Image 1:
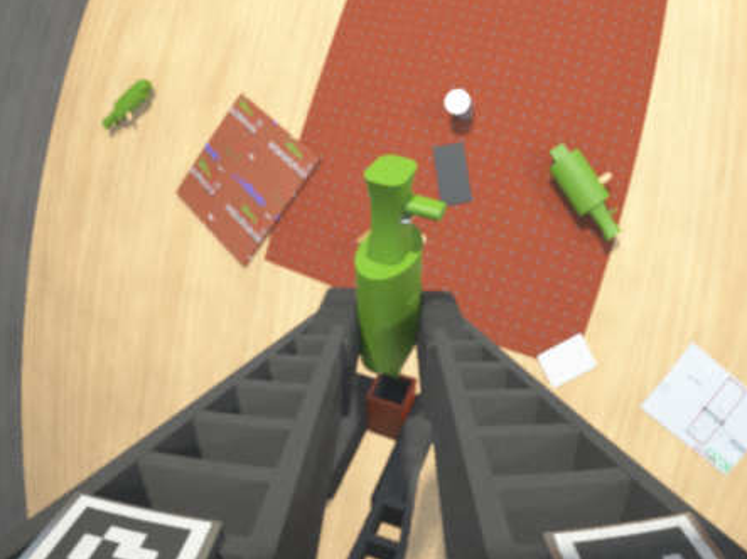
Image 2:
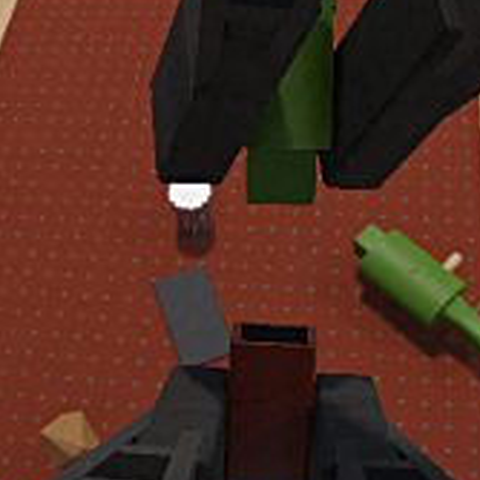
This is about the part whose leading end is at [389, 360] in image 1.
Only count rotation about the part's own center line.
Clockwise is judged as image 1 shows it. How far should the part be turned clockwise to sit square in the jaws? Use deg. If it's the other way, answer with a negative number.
-23
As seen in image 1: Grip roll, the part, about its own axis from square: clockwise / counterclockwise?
Clockwise
